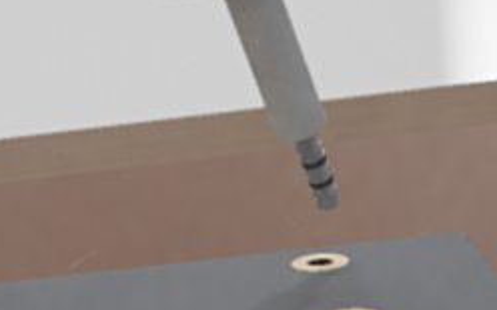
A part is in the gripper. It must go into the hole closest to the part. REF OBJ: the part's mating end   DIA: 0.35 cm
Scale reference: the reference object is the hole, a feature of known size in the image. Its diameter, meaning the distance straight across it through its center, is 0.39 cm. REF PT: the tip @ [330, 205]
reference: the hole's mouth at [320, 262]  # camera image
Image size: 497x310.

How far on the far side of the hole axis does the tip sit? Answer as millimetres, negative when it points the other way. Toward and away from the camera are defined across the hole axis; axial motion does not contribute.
1.4
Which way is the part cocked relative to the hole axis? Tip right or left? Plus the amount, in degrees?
right, 13°
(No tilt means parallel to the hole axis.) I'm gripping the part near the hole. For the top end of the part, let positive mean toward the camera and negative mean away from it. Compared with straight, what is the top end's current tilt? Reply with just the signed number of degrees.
21
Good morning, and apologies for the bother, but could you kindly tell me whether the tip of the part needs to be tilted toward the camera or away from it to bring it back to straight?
Toward
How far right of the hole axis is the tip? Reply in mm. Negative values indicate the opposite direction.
2.0
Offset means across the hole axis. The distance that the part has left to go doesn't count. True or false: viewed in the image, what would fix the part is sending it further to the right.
False
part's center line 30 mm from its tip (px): [264, 29]
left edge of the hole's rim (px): [306, 263]
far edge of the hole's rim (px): [320, 258]
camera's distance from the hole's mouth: 29.4 cm
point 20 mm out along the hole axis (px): [309, 123]
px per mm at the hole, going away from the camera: 2.0
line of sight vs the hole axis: 73°
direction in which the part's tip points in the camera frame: [0.35, 0.77, 0.54]
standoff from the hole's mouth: 7.8 mm
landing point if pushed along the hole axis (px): [334, 258]
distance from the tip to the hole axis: 2.5 mm
